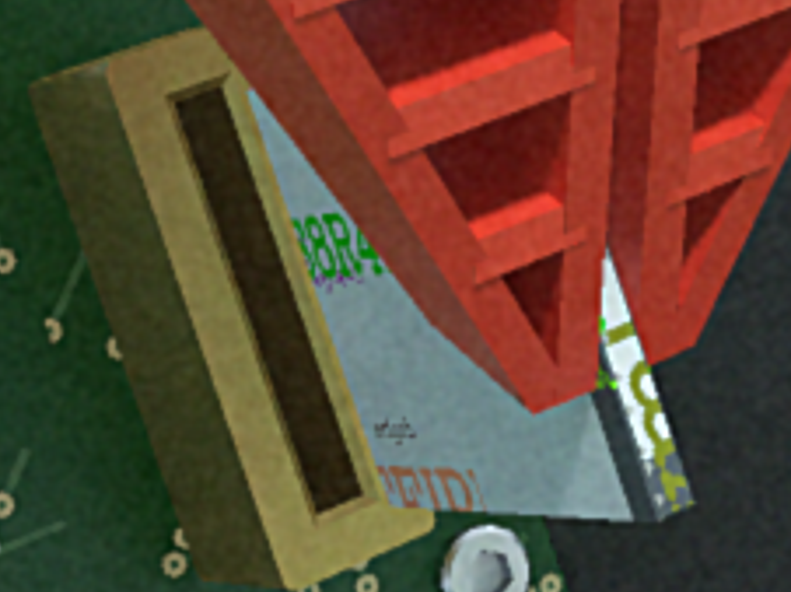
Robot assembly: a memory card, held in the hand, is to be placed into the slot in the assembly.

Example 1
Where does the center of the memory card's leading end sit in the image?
(334, 293)
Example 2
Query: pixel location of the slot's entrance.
(273, 300)
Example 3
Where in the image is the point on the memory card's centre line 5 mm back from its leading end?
(370, 290)
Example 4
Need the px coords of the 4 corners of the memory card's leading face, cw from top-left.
(245, 91), (279, 79), (421, 491), (388, 506)
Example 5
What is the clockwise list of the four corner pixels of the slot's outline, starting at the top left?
(177, 102), (225, 84), (368, 495), (321, 515)
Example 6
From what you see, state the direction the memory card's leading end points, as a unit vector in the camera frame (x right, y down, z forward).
[-0.53, 0.10, 0.84]
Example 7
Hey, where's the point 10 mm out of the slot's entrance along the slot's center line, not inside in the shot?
(342, 295)
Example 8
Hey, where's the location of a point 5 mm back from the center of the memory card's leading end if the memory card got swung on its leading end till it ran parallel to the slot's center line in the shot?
(370, 290)
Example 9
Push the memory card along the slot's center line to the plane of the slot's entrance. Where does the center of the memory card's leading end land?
(269, 298)
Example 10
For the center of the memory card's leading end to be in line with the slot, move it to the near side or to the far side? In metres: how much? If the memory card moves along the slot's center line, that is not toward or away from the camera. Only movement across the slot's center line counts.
far side, 0.0003 m
